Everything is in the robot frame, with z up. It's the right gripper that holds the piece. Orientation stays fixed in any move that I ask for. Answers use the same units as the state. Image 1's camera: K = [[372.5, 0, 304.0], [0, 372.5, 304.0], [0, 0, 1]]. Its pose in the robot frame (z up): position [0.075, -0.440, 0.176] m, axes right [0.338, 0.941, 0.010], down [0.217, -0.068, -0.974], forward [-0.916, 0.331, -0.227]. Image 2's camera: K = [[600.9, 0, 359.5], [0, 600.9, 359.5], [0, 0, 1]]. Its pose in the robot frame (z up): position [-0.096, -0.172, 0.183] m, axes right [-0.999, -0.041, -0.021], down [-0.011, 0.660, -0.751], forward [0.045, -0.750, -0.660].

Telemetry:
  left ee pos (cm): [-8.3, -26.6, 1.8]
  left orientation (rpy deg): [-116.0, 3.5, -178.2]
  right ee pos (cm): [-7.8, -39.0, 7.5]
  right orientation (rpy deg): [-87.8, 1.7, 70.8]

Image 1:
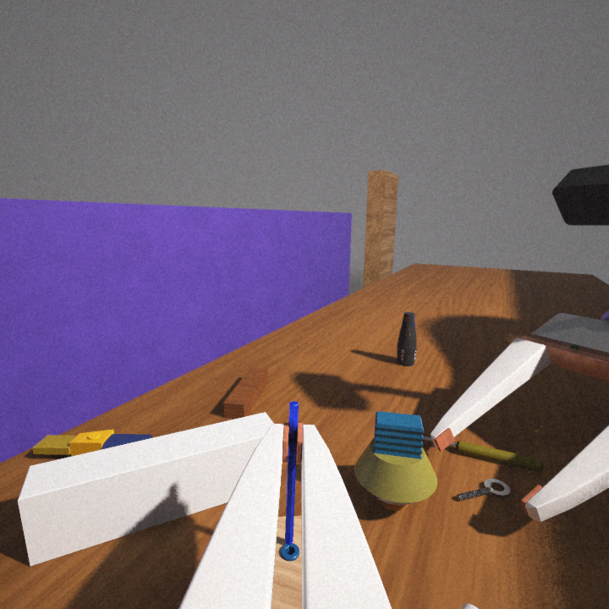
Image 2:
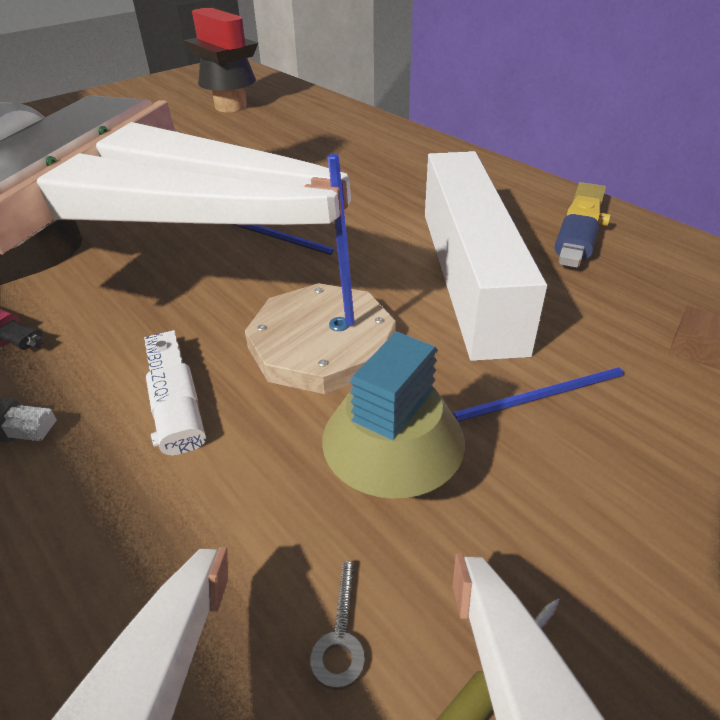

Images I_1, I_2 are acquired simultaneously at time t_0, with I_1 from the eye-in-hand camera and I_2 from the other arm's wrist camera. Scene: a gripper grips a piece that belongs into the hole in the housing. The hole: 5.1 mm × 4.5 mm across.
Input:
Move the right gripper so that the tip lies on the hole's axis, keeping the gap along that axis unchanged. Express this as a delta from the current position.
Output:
[0.5, -0.1, 0.0]
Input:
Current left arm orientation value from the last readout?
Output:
[-116.0, 3.5, -178.2]
